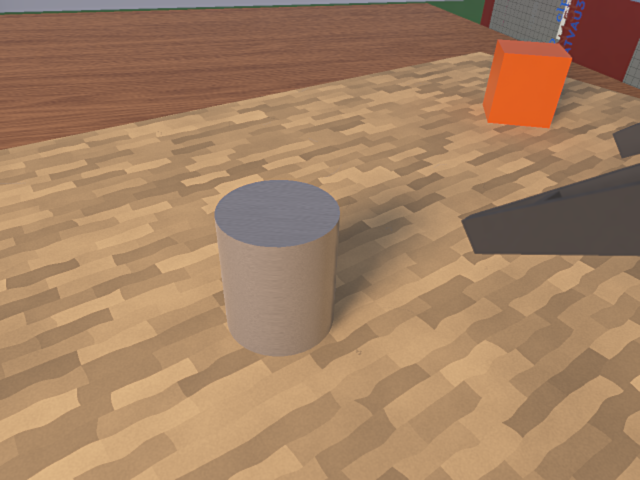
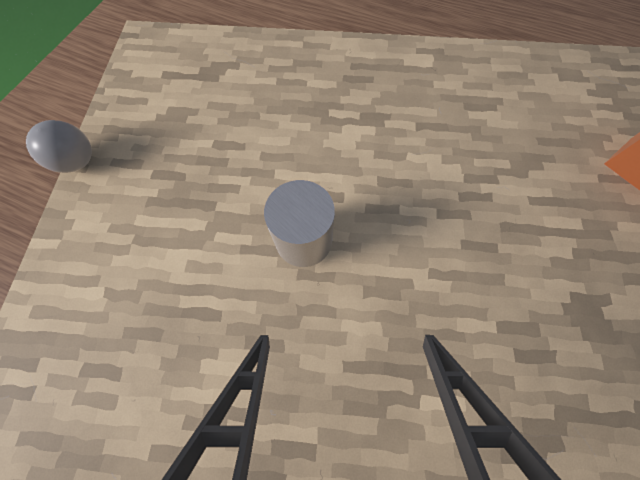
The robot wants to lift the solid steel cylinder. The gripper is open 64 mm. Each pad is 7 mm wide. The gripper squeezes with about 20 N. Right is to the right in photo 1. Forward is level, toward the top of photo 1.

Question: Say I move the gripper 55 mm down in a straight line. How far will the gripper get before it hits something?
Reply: All the way
